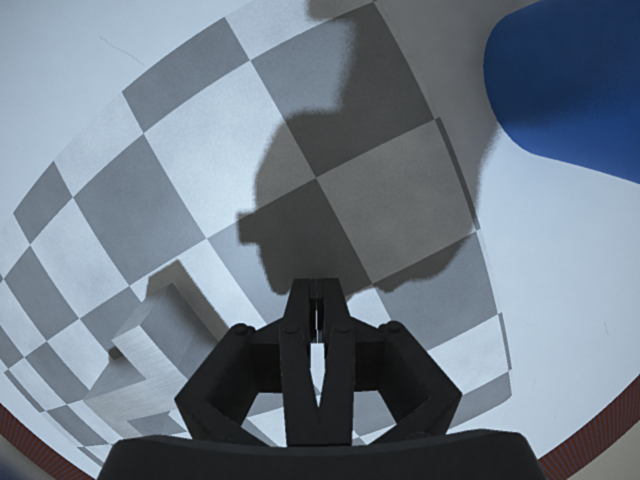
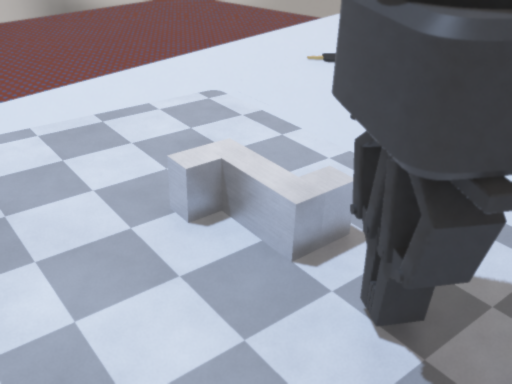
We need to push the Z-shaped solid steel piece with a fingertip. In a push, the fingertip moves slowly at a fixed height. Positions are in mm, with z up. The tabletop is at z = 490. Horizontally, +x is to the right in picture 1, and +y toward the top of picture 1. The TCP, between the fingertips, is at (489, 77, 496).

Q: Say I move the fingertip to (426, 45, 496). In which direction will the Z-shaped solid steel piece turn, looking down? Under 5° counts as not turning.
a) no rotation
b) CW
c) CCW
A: a

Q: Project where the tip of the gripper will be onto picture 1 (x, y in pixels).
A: (187, 354)

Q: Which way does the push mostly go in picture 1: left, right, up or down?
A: left

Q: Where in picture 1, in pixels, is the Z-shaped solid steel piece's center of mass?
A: (147, 378)

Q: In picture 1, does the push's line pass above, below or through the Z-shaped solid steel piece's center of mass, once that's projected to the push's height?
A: Through it
